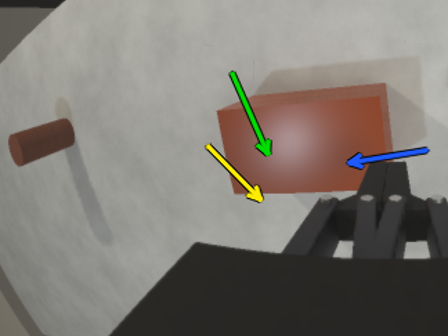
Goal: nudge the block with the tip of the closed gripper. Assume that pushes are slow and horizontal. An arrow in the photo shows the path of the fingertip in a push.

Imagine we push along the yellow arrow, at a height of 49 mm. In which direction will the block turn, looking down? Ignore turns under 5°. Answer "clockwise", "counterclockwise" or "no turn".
counterclockwise
